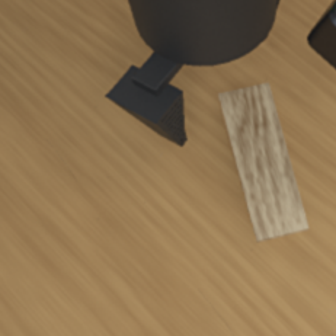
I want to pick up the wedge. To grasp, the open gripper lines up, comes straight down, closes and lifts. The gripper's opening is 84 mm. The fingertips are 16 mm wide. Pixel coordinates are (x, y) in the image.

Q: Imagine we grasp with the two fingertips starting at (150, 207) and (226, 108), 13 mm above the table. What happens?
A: A finger hits the wedge on the way in.
